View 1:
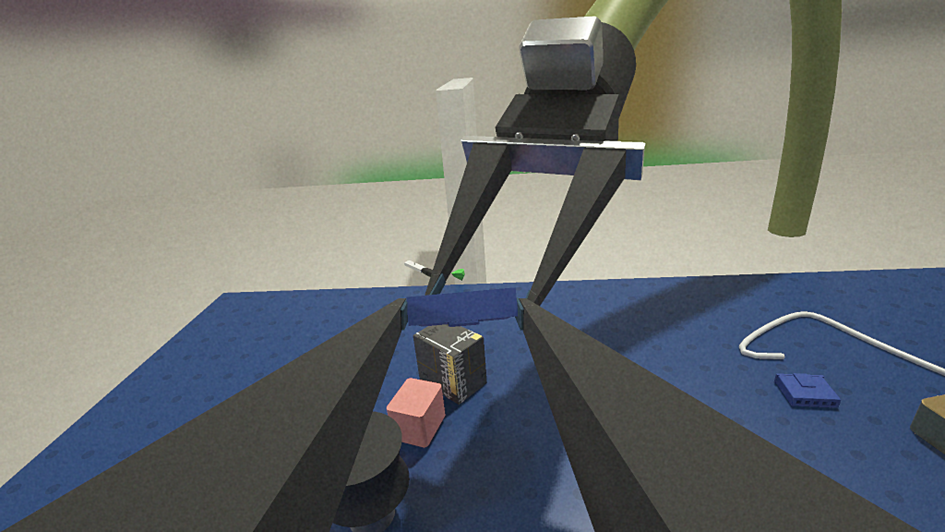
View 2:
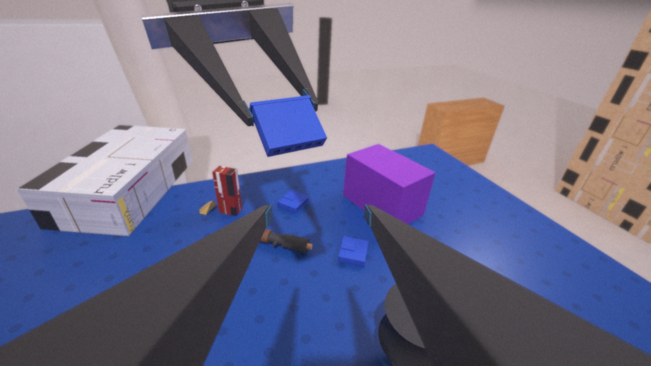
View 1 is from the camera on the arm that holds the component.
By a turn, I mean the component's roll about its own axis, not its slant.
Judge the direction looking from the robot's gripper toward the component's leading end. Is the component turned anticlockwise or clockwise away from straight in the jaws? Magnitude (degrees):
5° anticlockwise
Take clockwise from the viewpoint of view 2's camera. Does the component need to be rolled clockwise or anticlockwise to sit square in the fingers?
Anticlockwise
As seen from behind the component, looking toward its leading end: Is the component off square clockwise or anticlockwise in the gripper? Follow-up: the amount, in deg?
5° anticlockwise
